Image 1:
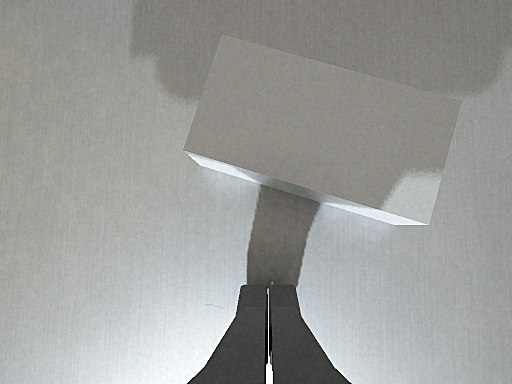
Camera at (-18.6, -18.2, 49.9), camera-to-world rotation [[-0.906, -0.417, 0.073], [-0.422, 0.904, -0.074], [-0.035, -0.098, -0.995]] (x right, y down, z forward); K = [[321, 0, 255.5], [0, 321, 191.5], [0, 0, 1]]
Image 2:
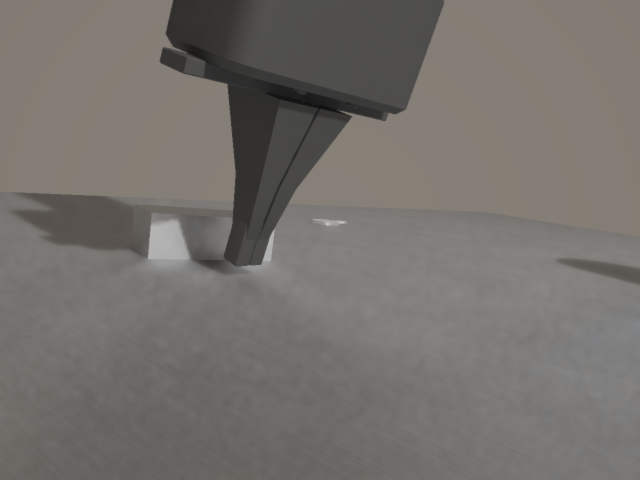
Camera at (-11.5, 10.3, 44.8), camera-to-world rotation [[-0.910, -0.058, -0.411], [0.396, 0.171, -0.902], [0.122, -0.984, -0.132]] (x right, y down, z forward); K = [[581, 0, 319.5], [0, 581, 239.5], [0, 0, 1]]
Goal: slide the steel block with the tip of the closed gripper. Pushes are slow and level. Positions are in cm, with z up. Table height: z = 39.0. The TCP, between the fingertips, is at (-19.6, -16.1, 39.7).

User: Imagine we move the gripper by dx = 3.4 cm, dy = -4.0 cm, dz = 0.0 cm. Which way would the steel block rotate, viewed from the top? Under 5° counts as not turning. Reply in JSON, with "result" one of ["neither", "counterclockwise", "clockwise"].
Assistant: {"result": "clockwise"}
